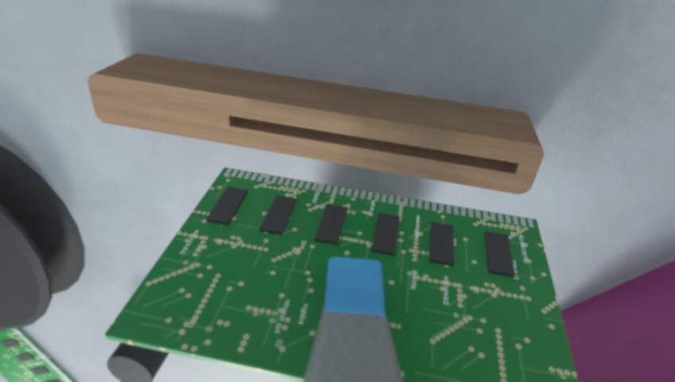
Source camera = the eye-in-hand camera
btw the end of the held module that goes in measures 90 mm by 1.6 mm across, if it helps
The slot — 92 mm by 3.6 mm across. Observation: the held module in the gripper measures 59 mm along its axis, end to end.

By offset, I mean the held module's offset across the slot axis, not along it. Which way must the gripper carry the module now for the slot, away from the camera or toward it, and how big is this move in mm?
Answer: Toward the camera, 5.4 mm.
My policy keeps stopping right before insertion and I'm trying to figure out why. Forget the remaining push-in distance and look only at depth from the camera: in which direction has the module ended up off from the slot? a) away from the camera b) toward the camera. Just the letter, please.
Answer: a
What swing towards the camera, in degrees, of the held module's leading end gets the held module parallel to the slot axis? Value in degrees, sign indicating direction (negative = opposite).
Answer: -4
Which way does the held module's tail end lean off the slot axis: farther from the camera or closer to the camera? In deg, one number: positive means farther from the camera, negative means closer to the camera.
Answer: 4
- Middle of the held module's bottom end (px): (374, 194)
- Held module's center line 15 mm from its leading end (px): (366, 228)
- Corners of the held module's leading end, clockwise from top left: (231, 168), (528, 217), (526, 222), (232, 172)
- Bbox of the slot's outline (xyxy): [230, 116, 517, 173]
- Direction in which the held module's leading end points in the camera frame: [0.19, -0.59, 0.79]
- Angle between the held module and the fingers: 9°
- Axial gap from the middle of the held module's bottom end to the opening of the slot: 18.7 mm
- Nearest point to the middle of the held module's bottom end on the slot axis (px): (358, 173)
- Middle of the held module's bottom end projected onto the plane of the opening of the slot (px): (381, 163)
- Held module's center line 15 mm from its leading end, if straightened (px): (366, 225)
